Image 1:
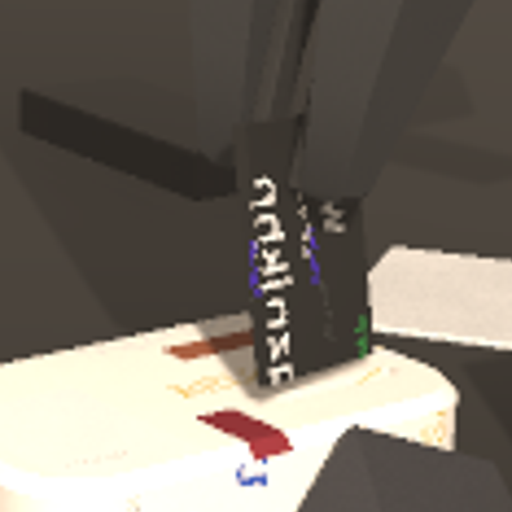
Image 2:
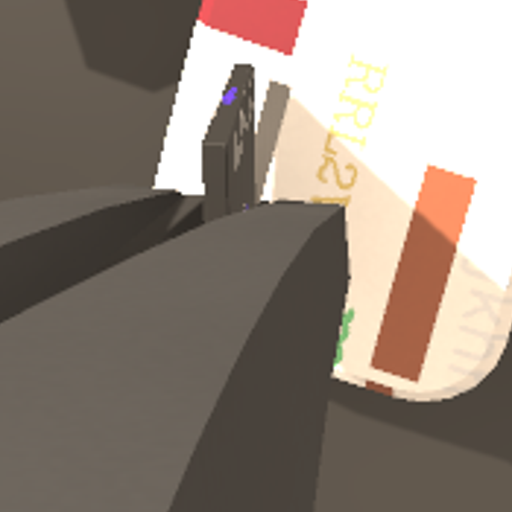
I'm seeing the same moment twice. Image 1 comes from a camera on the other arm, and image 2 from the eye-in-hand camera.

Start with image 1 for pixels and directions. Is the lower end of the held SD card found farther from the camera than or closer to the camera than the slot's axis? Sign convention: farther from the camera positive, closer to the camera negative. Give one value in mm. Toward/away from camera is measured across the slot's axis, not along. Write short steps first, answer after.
Image 1: leading end at (318, 369), slot at (326, 386)
Image 2: leading end at (245, 175), slot at (252, 189)
Let g be the gap along the axis, d the offset away from image 1's camera, and s the offset to the right in image 1
s ≈ -1.2 mm
In image 1 it looks 2.0 mm out along the axis: 0.94 g + 0.33 d = 2.0
In image 2 it looks -1.6 mm across the axis (down is positive): 1.0 d - 0.1 s = -1.6
Solving: g = 2.7 mm, d = -1.7 mm
Answer: -1.7
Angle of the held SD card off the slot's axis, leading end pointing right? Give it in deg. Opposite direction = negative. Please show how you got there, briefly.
Leading end at (318, 369)
30 mm back along its center line: (295, 132)
If it were straight, that would be at (330, 137)
The difference has a component of 36.0 px left
At about 8.11 px/mm, that's 36.0 / 8.11 = 4.4 mm
Its back end leans asin(4.4 / 30) = 8° that way, so its leading end points right
Answer: +8
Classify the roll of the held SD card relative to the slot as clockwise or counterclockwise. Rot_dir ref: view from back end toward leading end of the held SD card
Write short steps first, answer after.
Across its leading end, its midline runs from (311, 369) to (325, 369)
Matched to the slot, that would run from (312, 369) to (323, 370)
So it's rolled about 15° counterclockwise
Answer: Counterclockwise
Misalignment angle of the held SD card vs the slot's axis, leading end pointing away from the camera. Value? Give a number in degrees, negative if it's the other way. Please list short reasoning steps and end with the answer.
If it were straight, the held SD card would be seen about 71° from end-on
It's seen about 82° from end-on
Its back end leans 82 - 71 = 11° farther from the camera, so its leading end points closer to the camera
Answer: -11
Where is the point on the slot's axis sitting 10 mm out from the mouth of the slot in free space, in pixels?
(330, 311)
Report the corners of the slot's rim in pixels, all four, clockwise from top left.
(246, 401), (389, 366), (403, 371), (259, 407)
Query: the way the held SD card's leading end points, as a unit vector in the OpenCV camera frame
[0.10, 0.98, 0.19]
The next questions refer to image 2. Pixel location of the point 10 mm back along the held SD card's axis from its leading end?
(238, 204)
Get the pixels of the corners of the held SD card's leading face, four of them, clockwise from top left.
(234, 63), (254, 64), (258, 282), (239, 281)
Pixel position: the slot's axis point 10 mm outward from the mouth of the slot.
(224, 209)
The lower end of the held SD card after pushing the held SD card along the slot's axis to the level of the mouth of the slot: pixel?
(252, 170)
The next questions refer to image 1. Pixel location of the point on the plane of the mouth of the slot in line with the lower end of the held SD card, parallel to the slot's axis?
(317, 390)
